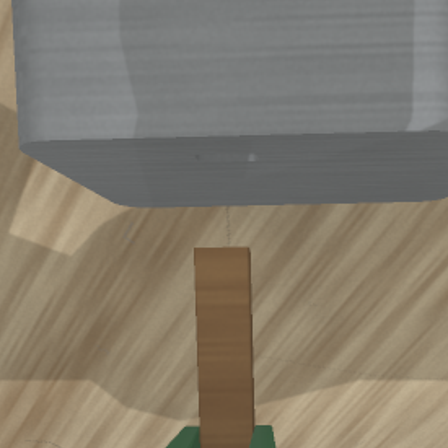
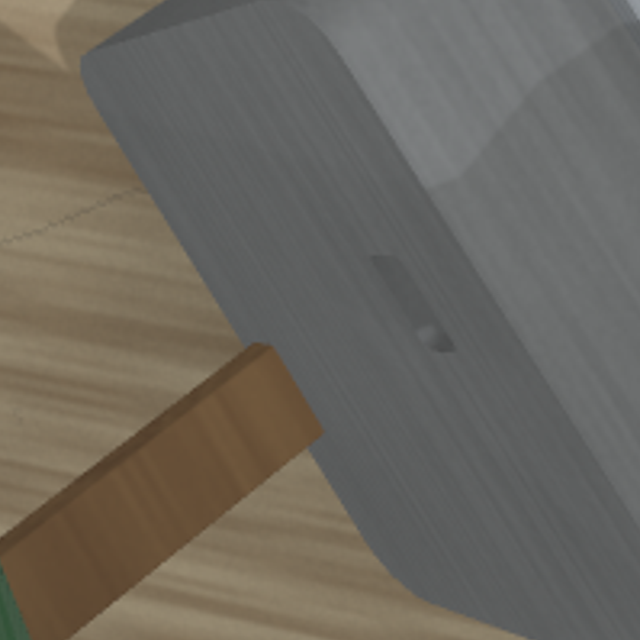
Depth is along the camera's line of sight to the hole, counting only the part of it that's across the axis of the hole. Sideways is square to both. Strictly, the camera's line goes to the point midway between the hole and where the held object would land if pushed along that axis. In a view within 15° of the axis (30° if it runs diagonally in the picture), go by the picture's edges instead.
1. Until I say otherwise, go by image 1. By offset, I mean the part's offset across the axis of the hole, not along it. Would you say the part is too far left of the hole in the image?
Yes

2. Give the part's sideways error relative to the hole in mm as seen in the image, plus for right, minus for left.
-1.1 mm

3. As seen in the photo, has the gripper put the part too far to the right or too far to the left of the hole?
It has put it too far to the left.
